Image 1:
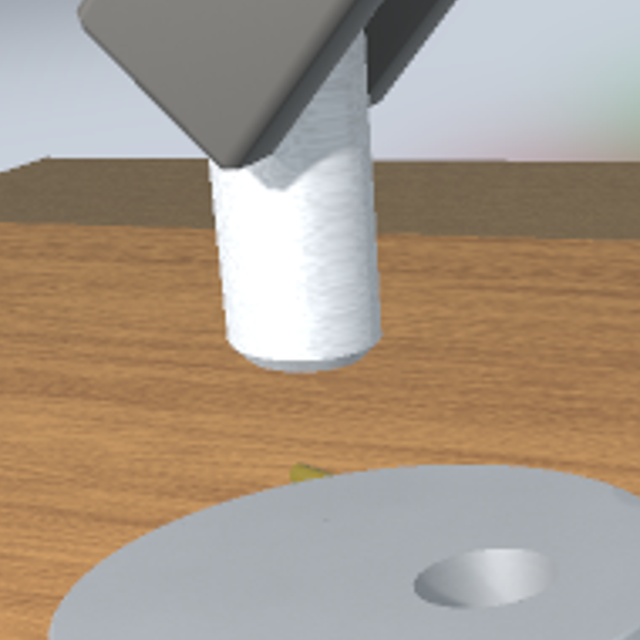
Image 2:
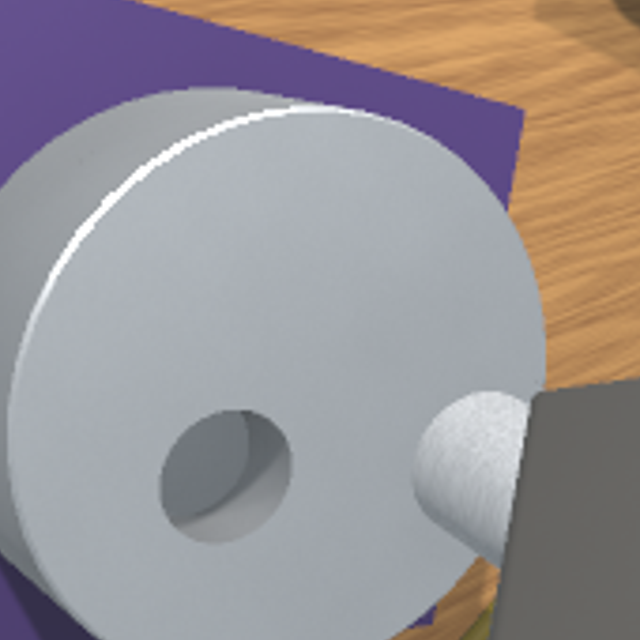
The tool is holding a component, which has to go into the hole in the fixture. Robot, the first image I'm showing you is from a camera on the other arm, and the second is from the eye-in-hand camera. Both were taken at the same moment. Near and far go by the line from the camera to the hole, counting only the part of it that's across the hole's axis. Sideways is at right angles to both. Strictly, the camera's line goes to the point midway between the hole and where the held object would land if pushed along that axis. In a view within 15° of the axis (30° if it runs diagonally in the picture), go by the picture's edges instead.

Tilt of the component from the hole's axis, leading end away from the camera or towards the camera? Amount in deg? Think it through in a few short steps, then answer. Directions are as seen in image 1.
If it were straight, the component would be seen about 75° from end-on
It's seen about 72° from end-on
Its tail end leans 75 - 72 = 3° towards the camera, so its leading end points away from the camera
Answer: Away, 3 degrees
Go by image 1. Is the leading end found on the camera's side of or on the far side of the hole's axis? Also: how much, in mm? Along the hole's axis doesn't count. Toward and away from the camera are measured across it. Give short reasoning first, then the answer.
Image 1: leading end at (306, 352), hole at (486, 577)
Image 2: leading end at (469, 456), hole at (228, 477)
Let g be the gap along the axis, d the offset away from image 1's camera, and s the offset to the right in image 1
s ≈ -17.7 mm
In image 1 it looks 29.3 mm out along the axis: 0.92 g + 0.38 d + 0.02 s = 29.3
In image 2 it looks 22.5 mm out along the axis: 0.55 g + 0.83 d - 0.05 s = 22.5
Solving: g = 29.6 mm, d = 6.4 mm
Answer: Far side, 6.4 mm
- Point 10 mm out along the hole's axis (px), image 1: (476, 502)
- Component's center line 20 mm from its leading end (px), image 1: (292, 179)
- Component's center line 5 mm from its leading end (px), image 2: (491, 470)
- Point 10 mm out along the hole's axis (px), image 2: (267, 500)
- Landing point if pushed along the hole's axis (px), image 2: (339, 397)
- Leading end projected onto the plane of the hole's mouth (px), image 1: (346, 577)
